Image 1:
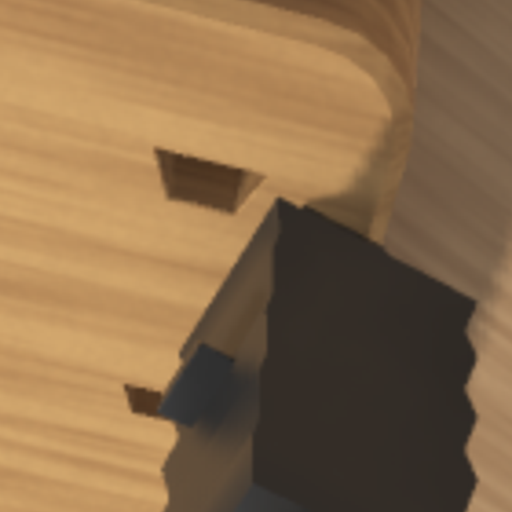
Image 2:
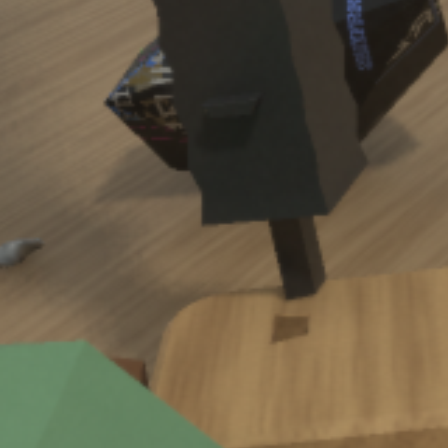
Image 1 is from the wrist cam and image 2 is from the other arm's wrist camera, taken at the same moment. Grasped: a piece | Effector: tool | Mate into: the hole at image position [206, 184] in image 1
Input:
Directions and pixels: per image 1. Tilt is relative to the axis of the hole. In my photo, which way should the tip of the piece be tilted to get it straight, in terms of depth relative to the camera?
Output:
Toward the camera

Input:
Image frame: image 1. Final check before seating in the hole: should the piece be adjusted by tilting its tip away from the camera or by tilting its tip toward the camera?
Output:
It should be adjusted by tilting its tip 5° toward the camera.

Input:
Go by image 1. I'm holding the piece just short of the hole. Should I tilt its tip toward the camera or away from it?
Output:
Toward the camera.

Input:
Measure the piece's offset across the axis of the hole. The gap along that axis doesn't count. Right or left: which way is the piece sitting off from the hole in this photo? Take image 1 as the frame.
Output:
right

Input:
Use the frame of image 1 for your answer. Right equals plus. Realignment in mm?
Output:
-9.4 mm

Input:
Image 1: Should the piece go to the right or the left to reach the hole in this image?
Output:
The left

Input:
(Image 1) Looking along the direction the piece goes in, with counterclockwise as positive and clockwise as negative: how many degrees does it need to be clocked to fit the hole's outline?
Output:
16°

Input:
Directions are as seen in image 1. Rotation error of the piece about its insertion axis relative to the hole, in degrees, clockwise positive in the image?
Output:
+16

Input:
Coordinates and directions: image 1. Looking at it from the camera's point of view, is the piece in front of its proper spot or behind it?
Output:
behind

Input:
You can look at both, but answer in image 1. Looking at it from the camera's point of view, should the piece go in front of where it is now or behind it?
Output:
front
